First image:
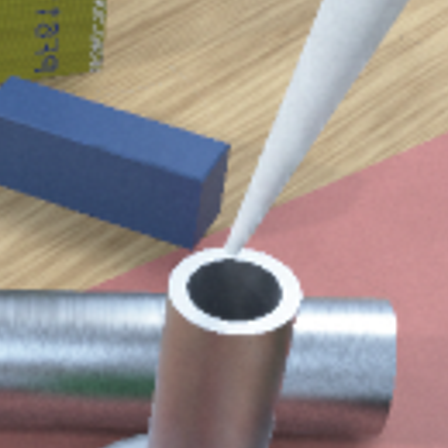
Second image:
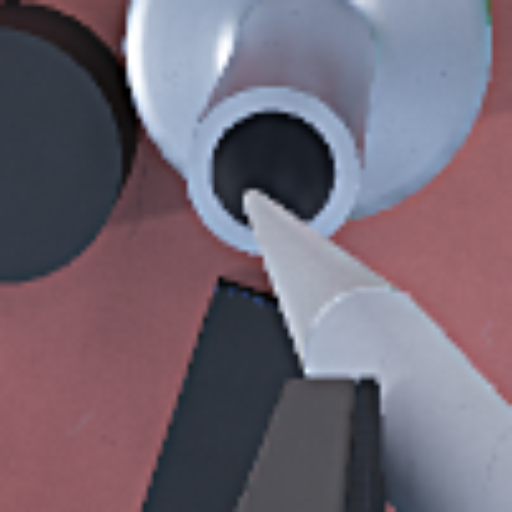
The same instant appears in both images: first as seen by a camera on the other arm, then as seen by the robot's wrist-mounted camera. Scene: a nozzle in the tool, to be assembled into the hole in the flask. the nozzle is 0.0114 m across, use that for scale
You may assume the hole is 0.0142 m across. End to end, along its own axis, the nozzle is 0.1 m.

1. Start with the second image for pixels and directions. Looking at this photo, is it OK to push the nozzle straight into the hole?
No. Swing the nozzle's tail end 15 degrees to the left and 8 degrees away from the viewer, pivoting on its leading end. Move the nozzle 1.3 mm to the right and 1.0 mm toward the viewer. Then push it straight in.
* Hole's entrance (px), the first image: [234, 290]
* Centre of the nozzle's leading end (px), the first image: [231, 251]
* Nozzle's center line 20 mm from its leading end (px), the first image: [290, 138]
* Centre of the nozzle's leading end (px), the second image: [252, 199]
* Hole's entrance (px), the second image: [272, 172]
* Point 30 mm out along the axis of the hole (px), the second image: [246, 265]
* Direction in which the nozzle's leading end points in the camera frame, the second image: [-0.37, -0.37, 0.85]
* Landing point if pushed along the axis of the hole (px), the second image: [259, 177]
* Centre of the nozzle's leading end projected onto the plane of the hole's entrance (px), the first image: [224, 292]
